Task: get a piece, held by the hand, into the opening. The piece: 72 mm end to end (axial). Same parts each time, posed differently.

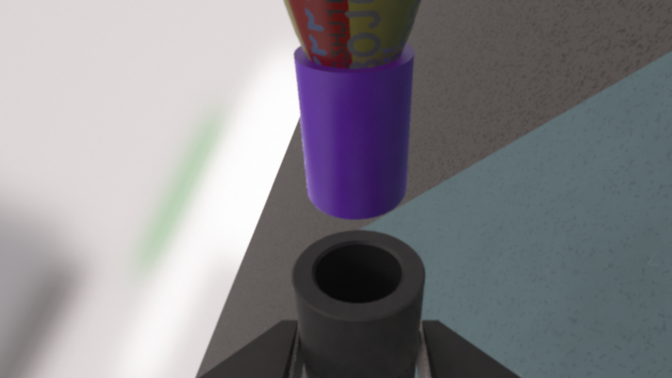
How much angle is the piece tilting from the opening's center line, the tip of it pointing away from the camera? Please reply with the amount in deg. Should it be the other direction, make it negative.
0

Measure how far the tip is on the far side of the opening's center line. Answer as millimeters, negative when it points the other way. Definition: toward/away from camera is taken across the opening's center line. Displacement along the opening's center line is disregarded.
0.0

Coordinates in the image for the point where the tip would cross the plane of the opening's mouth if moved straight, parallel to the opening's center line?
[358, 269]

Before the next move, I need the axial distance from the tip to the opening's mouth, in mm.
16.9 mm

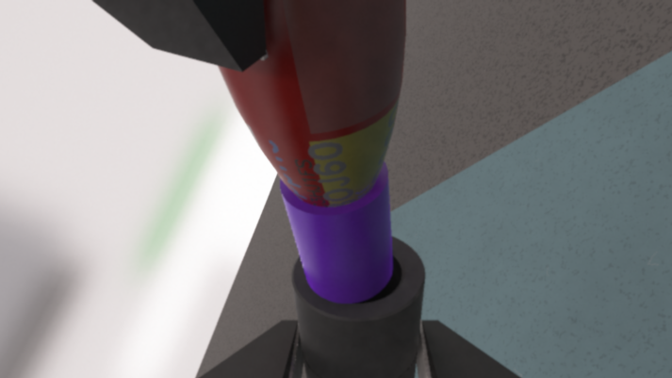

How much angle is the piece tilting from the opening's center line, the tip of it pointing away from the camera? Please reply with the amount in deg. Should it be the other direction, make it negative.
9

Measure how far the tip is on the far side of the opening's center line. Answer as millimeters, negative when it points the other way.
-1.5

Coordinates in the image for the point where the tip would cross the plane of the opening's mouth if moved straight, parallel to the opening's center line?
[349, 275]

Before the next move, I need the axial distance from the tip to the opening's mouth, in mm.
1.5 mm

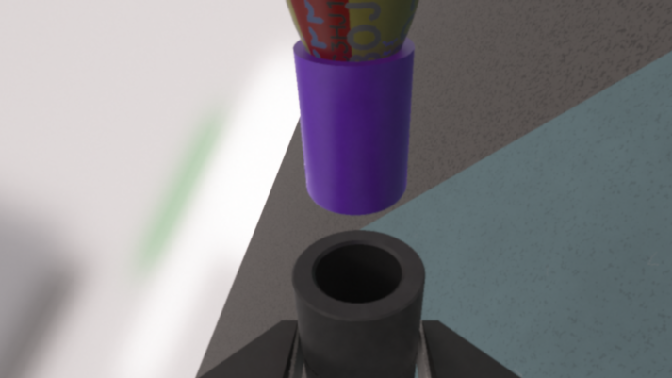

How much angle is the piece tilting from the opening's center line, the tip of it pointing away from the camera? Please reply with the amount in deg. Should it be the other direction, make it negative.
0

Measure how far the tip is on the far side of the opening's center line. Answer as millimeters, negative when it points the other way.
0.0

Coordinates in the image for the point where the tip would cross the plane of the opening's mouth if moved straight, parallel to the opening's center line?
[358, 269]

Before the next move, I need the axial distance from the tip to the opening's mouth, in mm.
17.7 mm

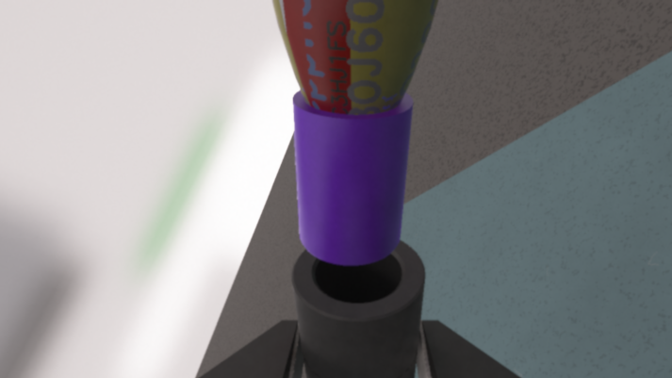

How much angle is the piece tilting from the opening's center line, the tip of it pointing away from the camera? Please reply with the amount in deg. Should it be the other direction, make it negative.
-5

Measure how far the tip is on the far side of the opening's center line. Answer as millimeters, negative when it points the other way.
-6.0

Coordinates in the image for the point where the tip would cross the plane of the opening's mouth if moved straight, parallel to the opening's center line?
[352, 292]

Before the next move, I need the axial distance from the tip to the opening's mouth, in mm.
12.4 mm

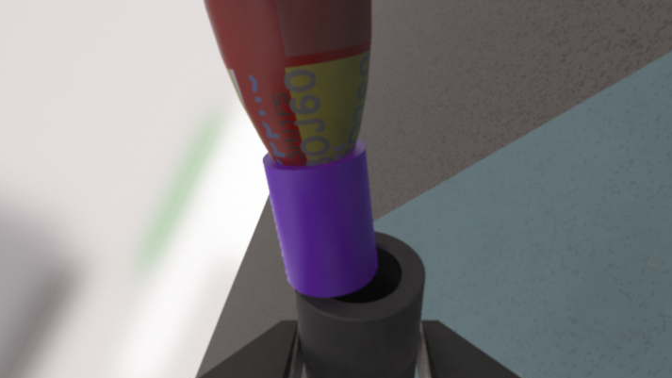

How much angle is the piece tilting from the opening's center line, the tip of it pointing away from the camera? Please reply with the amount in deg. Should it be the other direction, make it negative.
-11

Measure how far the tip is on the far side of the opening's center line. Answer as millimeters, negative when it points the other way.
-3.5

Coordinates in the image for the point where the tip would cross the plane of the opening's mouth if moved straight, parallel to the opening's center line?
[333, 283]

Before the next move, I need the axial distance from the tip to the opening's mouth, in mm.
2.8 mm

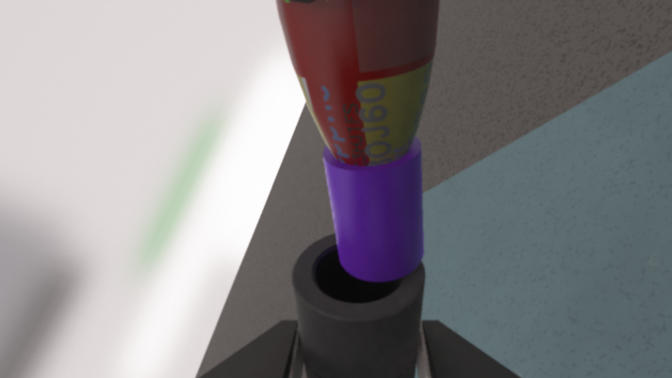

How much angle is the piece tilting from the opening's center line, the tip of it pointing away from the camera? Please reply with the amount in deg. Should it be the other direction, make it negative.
-3

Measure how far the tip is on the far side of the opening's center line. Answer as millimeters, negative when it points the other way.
2.8

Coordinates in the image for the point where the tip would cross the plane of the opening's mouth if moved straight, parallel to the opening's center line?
[381, 259]

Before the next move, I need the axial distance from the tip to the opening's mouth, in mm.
0.9 mm

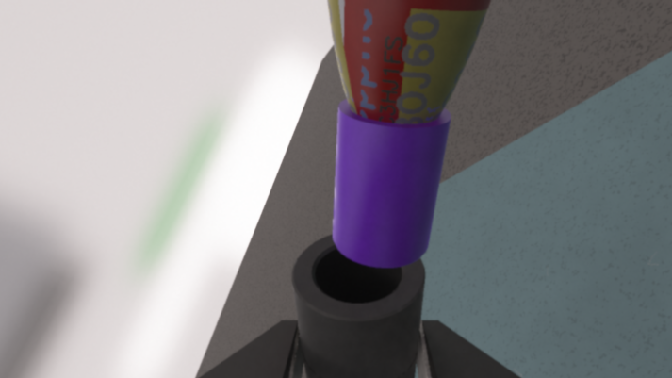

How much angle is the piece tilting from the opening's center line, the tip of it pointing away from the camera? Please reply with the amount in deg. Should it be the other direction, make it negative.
-8

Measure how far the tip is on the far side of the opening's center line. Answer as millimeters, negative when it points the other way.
-3.7

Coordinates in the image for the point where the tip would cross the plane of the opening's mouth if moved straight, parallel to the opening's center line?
[379, 283]

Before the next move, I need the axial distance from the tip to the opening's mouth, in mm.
9.6 mm
